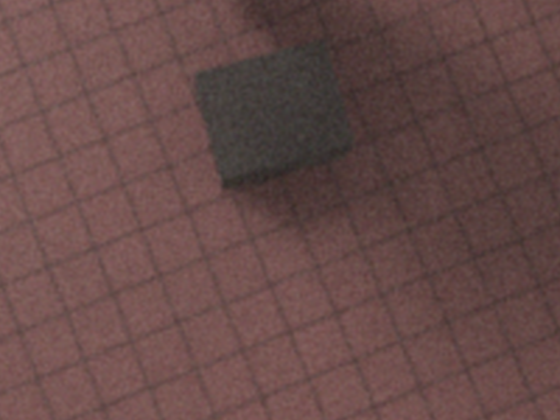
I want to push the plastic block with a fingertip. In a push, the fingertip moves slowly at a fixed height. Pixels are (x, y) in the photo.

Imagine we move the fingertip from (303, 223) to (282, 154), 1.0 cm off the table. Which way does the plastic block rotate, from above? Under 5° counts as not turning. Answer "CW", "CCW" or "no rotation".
no rotation
